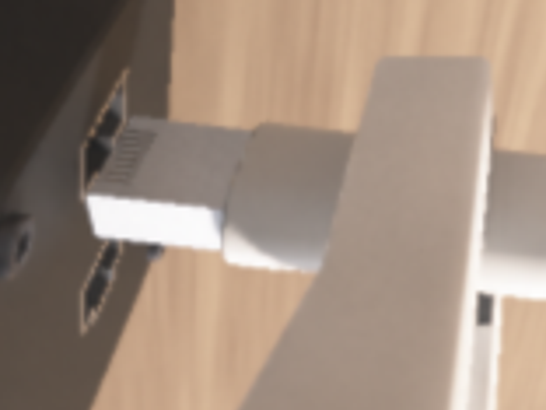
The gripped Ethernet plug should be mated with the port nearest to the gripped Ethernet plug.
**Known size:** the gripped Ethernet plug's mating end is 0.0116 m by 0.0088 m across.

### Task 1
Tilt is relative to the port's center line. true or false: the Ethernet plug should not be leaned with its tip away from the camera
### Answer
true
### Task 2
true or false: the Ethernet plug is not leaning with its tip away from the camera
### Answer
false
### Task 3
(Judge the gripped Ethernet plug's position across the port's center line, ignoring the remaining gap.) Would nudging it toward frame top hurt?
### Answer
No
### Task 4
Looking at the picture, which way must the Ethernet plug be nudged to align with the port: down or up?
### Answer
Up
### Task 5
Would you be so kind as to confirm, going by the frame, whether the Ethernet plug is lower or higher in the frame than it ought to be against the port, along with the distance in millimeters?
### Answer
Lower, 4.3 mm
